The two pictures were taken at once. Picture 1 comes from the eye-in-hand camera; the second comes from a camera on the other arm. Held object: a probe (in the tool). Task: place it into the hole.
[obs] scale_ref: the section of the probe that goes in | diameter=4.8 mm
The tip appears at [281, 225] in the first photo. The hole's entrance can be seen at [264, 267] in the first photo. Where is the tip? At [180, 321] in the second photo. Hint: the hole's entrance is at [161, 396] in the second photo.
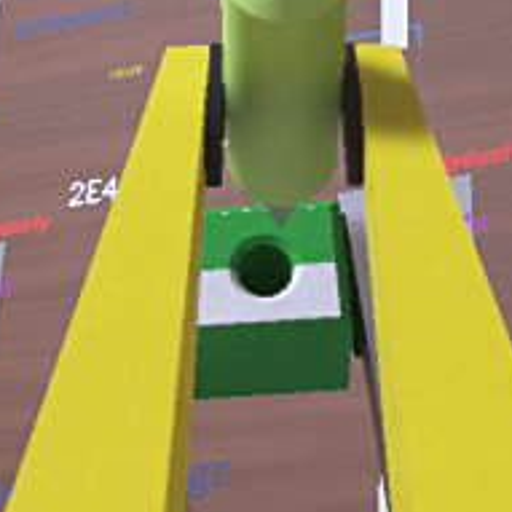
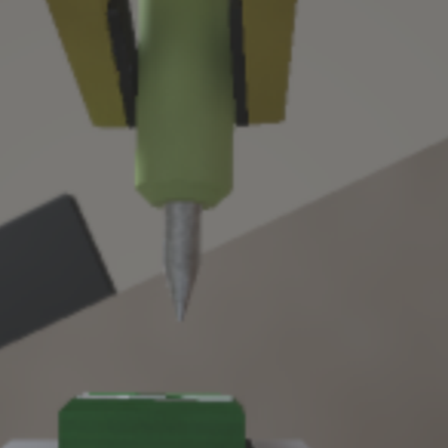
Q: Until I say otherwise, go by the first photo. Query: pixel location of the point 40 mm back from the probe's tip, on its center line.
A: [283, 40]
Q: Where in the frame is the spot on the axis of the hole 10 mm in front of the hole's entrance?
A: [264, 231]
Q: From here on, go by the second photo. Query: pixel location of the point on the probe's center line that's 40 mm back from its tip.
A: [188, 7]
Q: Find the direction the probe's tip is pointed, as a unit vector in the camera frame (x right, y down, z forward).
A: [-0.03, 1.00, -0.05]
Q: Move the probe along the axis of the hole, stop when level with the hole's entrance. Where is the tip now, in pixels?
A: [178, 396]
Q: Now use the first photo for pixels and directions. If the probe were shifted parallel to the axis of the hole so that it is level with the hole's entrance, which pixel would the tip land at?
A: [281, 259]
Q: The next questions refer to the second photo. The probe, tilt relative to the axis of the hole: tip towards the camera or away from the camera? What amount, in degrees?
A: towards, 1.2°
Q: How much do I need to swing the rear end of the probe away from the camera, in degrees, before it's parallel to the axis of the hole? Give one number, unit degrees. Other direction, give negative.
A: -1.2
